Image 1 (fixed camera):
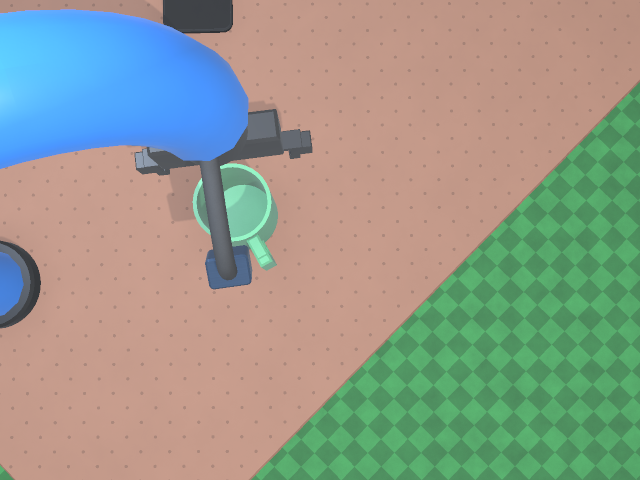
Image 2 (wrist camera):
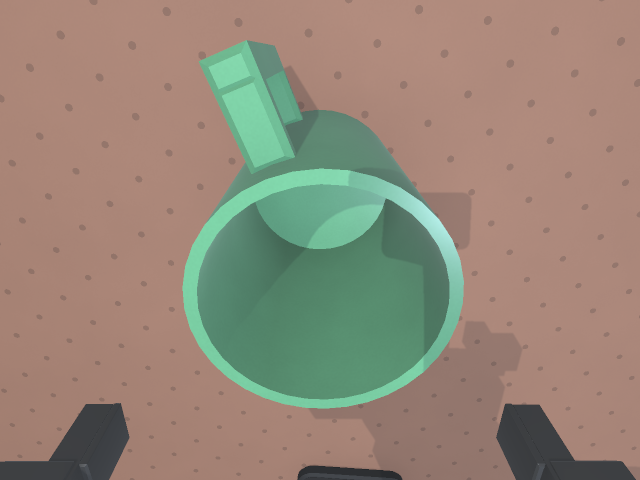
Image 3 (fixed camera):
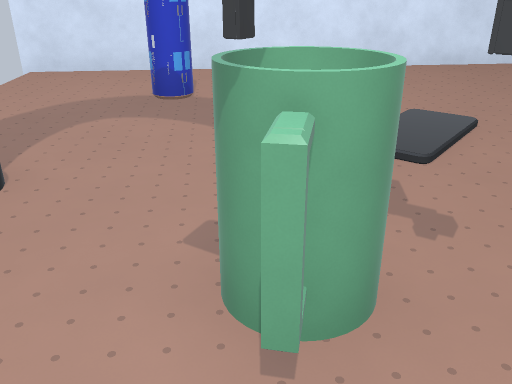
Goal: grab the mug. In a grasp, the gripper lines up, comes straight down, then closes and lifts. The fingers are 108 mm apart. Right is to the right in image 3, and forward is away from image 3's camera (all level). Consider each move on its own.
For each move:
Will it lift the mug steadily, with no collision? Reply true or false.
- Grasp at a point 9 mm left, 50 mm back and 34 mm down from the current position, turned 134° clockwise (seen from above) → true
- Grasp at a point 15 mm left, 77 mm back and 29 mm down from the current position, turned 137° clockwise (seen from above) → true
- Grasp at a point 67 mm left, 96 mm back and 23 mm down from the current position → false
